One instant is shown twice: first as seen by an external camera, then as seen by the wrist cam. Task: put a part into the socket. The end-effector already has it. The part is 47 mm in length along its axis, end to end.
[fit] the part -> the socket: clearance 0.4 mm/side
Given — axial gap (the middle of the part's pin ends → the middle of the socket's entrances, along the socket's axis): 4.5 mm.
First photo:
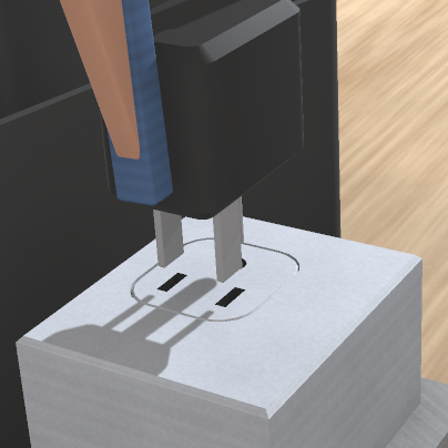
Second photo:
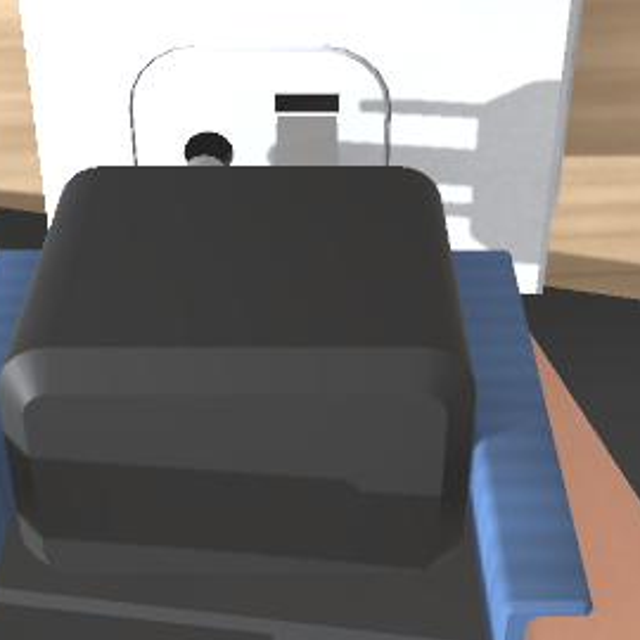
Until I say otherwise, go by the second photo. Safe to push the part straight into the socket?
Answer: Yes. It's lined up and straight, so slide it straight in.
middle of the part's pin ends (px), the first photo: (215, 256)
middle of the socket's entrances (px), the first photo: (215, 277)
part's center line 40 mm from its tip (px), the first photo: (201, 51)
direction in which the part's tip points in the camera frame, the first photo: [0.04, 0.90, 0.44]
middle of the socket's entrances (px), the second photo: (261, 153)
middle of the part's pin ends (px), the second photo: (259, 172)
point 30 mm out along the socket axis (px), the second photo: (250, 317)
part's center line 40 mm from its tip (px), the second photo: (242, 427)
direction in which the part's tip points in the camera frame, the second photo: [0.00, -0.50, 0.86]
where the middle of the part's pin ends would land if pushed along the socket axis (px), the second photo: (261, 151)
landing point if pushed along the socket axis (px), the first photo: (216, 277)

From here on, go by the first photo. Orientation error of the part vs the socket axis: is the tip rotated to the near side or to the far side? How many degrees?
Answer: 0 deg
